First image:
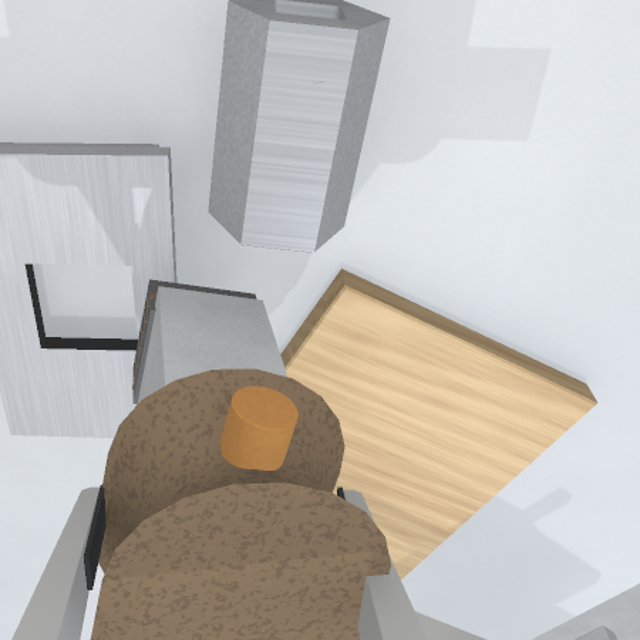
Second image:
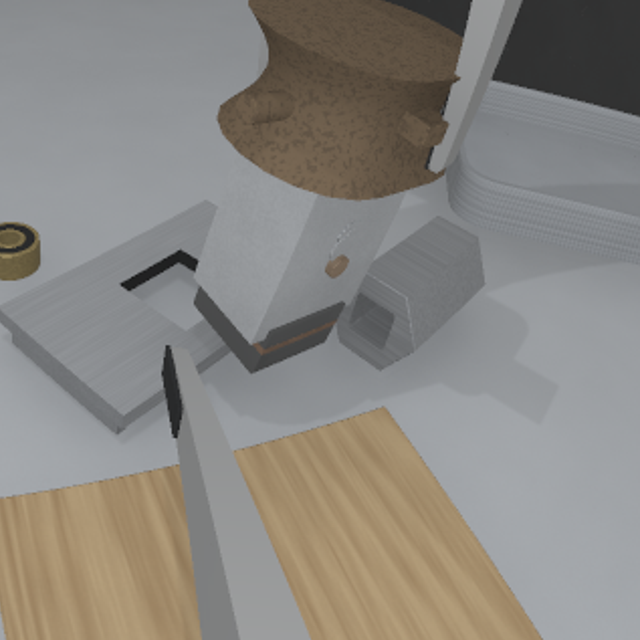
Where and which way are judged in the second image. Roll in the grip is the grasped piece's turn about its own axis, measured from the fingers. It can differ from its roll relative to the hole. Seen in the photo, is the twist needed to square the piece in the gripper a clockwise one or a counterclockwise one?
It's a counterclockwise twist.
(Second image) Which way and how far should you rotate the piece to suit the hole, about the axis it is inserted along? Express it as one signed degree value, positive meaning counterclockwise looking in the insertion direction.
+13°
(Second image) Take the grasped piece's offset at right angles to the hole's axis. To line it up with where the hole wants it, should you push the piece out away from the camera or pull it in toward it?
Push out
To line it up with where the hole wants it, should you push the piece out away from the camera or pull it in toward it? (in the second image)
Push out
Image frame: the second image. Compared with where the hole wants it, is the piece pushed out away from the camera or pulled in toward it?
Pulled in
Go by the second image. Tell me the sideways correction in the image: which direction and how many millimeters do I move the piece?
Left, 21.9 mm
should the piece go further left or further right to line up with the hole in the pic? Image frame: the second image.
further left
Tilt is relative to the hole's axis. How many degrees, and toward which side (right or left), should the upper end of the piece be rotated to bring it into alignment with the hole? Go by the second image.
9° to the left
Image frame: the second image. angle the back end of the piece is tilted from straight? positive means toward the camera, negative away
+2°
